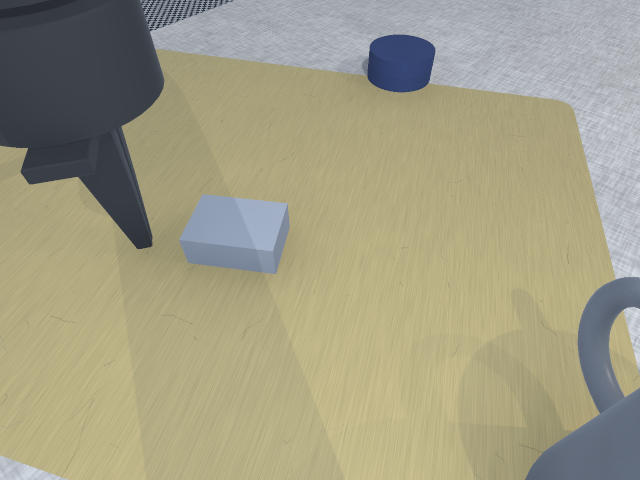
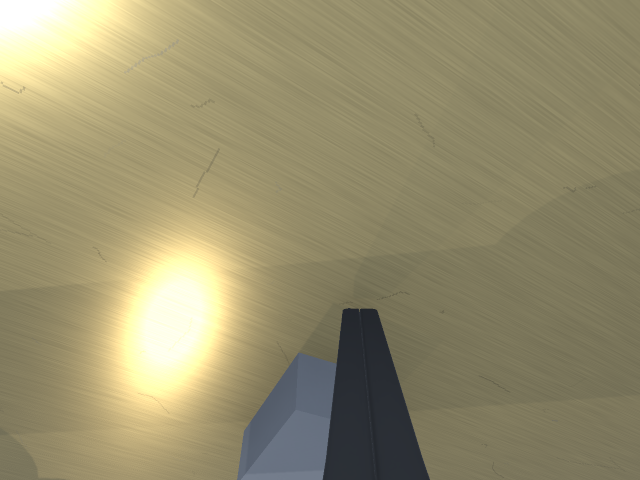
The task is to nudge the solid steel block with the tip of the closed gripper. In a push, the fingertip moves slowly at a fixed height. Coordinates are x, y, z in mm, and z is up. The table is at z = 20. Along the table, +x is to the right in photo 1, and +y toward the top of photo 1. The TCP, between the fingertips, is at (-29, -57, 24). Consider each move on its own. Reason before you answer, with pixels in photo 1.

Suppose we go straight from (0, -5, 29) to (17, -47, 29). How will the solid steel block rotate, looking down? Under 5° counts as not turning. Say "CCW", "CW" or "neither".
Center of mass: (238, 232)
Path: (214, 173) to (233, 224)
Looking along the push, its line passes 1 mm right of the center of mass.
The fingertip meets that side 32° from head-on, so it slides along it, and the force ends up right of the center of mass.
That turns it counterclockwise.
Answer: CCW

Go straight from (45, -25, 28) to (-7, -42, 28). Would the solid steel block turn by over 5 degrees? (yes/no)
Center of mass: (238, 232)
Path: (287, 196) to (190, 218)
Looking along the push, its line passes 20 mm right of the center of mass.
Pushing on the right turns it counterclockwise.
Answer: yes

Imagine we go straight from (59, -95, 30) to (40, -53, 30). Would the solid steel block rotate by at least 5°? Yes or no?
Center of mass: (238, 232)
Path: (311, 297) to (275, 229)
Looking along the push, its line passes 18 mm right of the center of mass.
Pushing on the right turns it counterclockwise.
Answer: Yes
